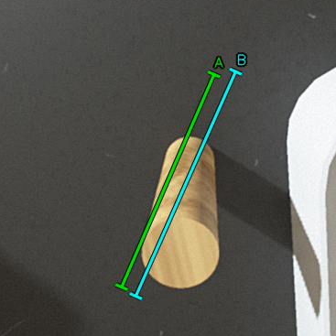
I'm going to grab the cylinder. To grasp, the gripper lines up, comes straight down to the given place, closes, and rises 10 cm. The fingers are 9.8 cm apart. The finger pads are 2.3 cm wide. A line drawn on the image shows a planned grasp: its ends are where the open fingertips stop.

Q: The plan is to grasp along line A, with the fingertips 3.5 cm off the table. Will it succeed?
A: Yes.
